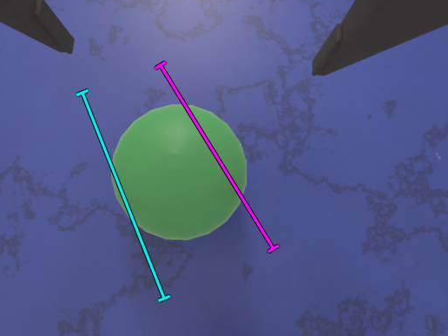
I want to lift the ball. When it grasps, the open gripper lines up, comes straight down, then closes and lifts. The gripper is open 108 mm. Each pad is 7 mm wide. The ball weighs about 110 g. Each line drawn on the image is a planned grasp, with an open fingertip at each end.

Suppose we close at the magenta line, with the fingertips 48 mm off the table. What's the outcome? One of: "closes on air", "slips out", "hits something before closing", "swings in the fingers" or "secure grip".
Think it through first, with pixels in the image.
Open fingertips: (160, 65) and (273, 248)
Way in: clear.
The fingers overlap it by 18 mm from their tips.
They meet a corner or a slope.
That's too steep for friction to hold.
Answer: slips out
